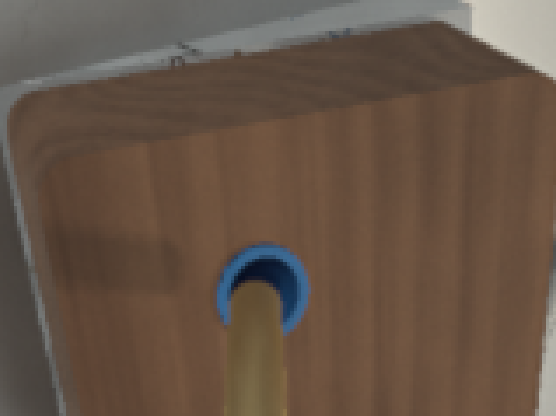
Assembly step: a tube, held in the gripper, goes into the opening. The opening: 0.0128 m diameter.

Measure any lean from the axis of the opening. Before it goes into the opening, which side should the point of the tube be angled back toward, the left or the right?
It should be angled back toward the left.
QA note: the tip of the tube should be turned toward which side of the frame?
Left
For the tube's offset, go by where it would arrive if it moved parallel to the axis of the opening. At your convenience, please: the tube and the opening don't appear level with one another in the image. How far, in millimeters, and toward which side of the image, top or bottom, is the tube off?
Toward the top, 2.4 mm
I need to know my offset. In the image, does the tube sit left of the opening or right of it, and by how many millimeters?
Left of it, 4.7 mm
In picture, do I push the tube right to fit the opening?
Yes
